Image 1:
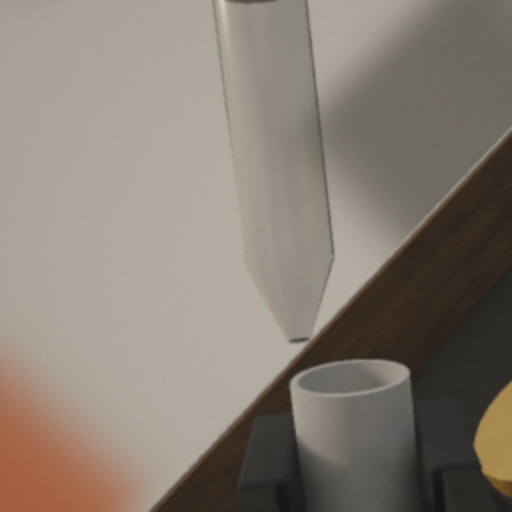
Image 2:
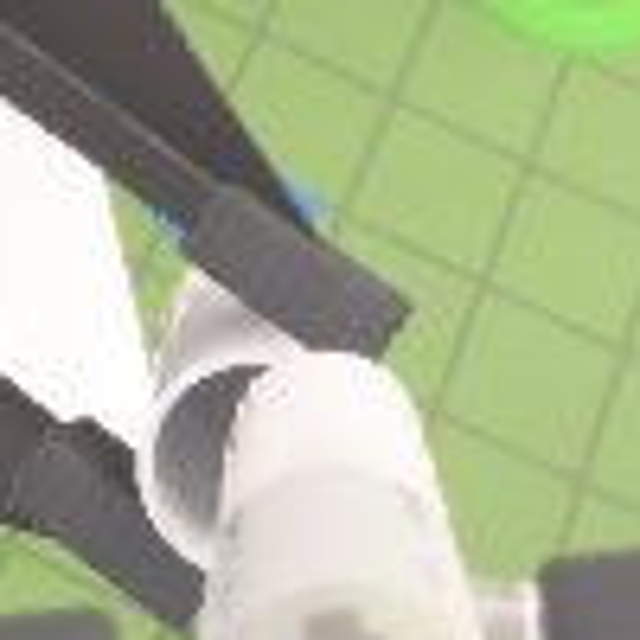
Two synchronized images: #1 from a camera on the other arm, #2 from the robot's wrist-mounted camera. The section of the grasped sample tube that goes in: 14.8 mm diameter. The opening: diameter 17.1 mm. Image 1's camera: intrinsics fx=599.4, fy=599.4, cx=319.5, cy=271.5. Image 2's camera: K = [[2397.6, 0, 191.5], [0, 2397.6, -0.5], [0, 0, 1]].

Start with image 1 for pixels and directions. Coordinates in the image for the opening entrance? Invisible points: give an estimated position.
x=349, y=376

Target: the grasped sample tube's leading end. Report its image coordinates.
x=299, y=340

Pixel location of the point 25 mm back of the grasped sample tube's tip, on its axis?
x=281, y=189

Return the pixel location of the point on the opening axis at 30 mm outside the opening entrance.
x=329, y=192

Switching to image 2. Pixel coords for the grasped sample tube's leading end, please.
x=323, y=416

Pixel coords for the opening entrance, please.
x=252, y=464

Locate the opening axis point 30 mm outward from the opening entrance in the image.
x=246, y=547

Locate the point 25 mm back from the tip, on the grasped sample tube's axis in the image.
x=327, y=479

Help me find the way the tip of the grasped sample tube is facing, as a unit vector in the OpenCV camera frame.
[0.04, -0.01, 1.00]

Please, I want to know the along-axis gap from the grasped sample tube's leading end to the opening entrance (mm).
6.4 mm

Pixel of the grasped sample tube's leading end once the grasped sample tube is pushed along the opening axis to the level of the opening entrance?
x=322, y=403

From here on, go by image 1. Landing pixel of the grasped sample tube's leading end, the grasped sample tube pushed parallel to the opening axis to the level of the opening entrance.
x=303, y=377

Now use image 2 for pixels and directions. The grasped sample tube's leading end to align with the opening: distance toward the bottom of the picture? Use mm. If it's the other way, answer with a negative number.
+5.2

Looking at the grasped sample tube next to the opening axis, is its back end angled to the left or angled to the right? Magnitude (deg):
0 degrees

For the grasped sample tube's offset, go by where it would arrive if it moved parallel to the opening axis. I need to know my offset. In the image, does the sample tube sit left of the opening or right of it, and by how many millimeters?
Right of it, 5.9 mm
